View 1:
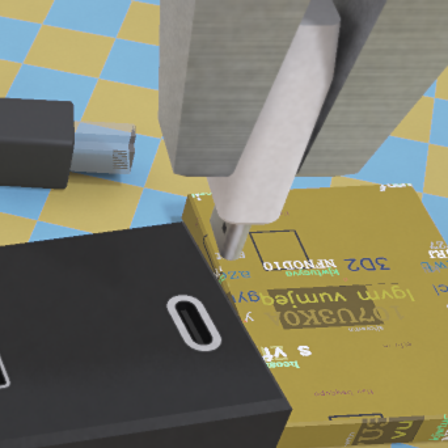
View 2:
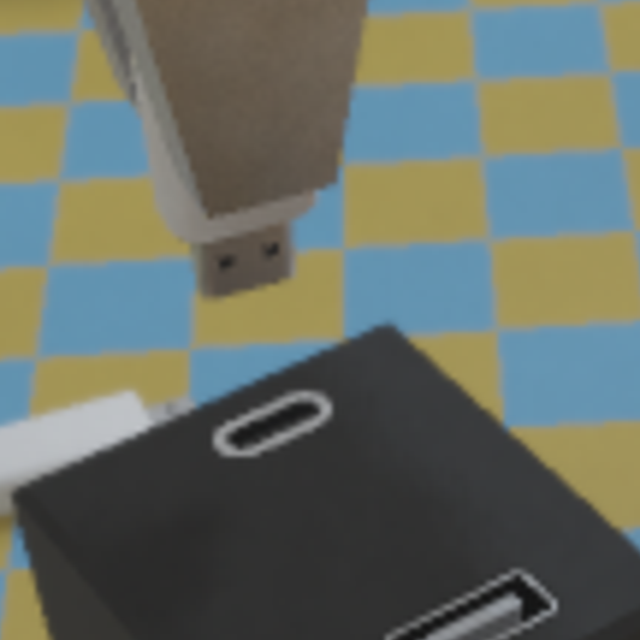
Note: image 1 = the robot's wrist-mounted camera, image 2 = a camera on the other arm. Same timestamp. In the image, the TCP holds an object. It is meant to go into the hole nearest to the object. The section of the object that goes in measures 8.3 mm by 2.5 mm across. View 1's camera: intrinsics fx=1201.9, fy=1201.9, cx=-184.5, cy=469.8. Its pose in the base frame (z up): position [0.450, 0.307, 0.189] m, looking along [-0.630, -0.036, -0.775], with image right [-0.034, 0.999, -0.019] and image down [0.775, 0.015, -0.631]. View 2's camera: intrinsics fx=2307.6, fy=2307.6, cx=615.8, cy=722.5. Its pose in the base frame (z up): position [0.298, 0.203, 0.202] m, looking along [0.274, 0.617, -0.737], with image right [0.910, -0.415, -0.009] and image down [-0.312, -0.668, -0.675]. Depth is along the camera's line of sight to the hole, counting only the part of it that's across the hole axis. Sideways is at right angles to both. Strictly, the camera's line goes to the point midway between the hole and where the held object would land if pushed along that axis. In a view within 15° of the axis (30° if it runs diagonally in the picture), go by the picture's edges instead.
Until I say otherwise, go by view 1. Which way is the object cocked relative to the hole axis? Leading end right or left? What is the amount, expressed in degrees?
1.4° left

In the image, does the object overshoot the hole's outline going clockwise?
Yes.

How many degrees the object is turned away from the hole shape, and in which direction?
10.1° clockwise

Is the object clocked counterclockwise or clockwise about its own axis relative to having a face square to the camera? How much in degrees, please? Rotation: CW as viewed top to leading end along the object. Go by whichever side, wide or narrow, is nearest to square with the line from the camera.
23.9° counterclockwise

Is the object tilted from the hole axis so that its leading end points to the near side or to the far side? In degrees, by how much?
0.7° to the far side

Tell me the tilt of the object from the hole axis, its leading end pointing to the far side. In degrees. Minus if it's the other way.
0.7

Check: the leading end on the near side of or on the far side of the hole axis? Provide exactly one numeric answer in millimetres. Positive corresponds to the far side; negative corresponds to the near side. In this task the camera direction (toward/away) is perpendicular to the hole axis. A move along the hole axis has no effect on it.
0.3

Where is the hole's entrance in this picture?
(193, 322)

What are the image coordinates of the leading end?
(224, 239)

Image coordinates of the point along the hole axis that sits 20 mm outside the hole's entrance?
(231, 201)

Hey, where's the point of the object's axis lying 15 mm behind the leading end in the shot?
(259, 138)

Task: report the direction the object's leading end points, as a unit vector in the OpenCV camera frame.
[0.00, 0.62, 0.79]

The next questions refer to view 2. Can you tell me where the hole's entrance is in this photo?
(273, 424)

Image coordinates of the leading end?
(248, 283)

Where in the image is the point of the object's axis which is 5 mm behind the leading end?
(240, 230)

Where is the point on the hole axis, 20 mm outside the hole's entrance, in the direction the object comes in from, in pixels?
(242, 225)

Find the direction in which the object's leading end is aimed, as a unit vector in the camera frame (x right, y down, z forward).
[0.00, 0.69, 0.72]

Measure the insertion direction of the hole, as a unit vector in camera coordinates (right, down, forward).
[0.01, 0.68, 0.74]

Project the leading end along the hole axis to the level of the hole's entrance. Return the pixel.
(269, 420)

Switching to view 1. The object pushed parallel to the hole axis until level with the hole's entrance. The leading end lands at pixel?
(198, 322)
